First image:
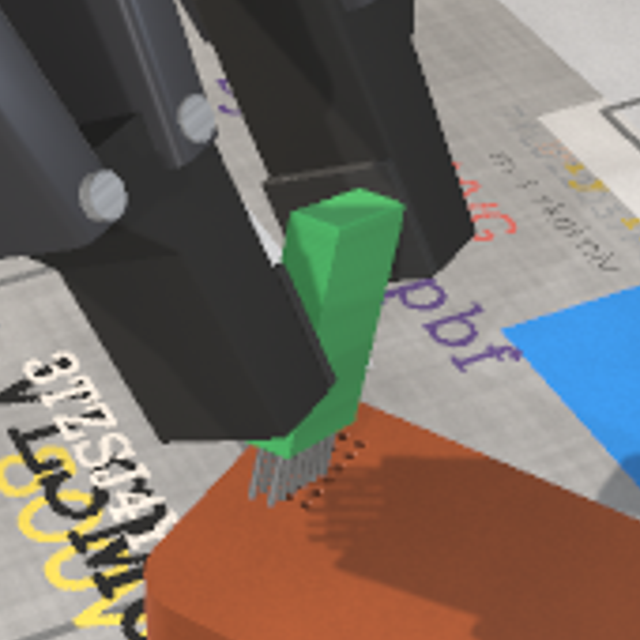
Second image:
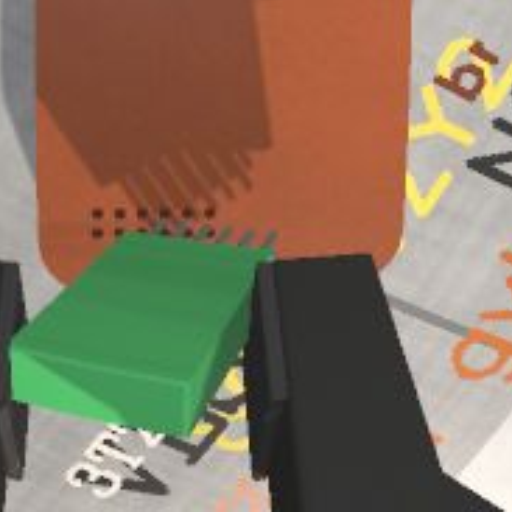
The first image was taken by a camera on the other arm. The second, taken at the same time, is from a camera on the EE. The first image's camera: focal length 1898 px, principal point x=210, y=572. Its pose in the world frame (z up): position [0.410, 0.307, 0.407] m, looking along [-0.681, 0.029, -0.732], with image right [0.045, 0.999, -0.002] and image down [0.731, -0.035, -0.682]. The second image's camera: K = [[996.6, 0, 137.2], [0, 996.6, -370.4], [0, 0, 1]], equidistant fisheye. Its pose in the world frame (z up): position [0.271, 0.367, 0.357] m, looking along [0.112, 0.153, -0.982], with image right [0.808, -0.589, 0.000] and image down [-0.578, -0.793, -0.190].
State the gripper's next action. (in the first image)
Tilt the held part's back end 9° left and 19° toward the camera, pivoting on its leading end. Move the held part 4.3 mm right and 5.7 mm away from the camera. Then slide it straight in.

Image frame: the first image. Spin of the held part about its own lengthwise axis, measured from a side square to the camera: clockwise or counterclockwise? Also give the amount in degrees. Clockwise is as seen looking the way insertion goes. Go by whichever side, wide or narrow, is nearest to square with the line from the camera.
24° clockwise

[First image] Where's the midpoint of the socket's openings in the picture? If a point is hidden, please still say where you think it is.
x=324, y=469

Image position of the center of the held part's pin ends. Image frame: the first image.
x=287, y=485

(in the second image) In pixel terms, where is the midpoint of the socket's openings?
x=153, y=223

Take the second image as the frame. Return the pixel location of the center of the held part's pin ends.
x=217, y=238

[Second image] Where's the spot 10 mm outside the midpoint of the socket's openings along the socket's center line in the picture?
x=154, y=259

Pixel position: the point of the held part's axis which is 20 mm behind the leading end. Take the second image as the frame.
x=155, y=319

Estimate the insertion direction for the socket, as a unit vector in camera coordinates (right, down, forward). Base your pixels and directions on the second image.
[0.00, 0.19, 0.98]

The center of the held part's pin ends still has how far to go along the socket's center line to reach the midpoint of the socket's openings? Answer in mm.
2.7 mm

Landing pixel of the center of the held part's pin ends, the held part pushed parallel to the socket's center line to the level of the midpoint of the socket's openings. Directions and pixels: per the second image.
x=215, y=229

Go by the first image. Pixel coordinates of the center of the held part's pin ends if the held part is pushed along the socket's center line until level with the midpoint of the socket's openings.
x=287, y=501

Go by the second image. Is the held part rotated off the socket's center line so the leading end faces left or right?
Right

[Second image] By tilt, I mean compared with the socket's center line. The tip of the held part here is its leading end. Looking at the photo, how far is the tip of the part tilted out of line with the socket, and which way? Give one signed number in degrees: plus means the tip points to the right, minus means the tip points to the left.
21°
